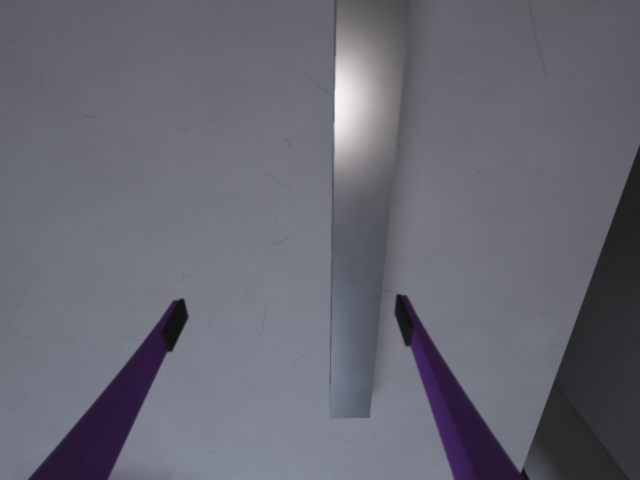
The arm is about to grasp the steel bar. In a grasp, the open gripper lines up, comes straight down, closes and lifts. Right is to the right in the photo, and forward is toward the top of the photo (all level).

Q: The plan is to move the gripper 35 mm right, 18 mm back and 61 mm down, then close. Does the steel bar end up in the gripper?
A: Yes.
